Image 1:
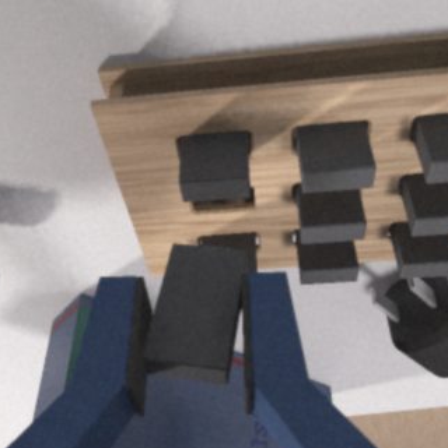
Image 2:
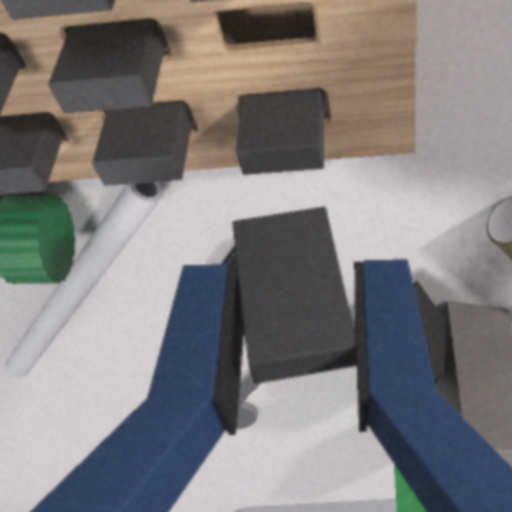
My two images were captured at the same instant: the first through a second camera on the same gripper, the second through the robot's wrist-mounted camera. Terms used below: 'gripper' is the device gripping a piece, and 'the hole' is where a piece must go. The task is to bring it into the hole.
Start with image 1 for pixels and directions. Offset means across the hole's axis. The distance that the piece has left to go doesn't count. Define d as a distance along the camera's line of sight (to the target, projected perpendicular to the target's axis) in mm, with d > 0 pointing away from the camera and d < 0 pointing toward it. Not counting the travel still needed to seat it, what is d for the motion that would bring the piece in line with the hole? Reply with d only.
15.0
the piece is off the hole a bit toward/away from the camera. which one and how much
toward, 15.0 mm
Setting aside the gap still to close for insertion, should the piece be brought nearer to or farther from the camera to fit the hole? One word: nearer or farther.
farther
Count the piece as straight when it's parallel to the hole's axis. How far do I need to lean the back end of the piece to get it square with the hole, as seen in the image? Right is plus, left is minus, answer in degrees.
9.7°
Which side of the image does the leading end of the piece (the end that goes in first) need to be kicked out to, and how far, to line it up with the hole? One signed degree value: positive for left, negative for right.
9.7°
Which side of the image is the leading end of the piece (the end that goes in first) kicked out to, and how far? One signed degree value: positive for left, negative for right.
-9.7°
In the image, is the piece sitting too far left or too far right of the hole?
Left
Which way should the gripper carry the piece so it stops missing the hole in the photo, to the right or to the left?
It should carry it to the right.
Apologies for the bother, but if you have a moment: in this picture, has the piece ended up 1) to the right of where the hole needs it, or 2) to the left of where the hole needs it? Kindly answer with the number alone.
2
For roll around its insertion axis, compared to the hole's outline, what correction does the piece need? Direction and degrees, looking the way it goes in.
Counterclockwise 3.6°
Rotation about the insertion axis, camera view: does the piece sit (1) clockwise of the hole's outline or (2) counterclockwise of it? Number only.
1
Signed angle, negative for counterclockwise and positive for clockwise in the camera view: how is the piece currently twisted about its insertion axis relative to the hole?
3.6°
